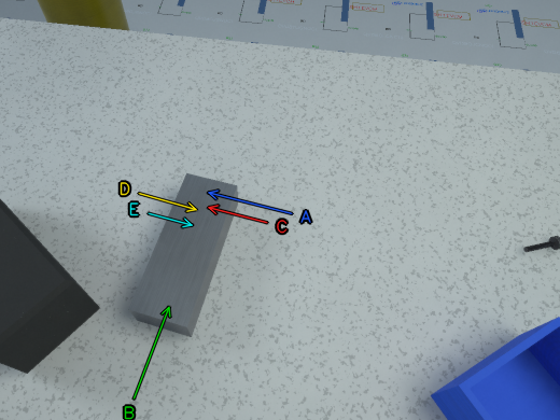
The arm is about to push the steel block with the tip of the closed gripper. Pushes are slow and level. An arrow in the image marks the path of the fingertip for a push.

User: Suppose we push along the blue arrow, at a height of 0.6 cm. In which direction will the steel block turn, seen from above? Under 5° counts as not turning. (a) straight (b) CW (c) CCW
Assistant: c
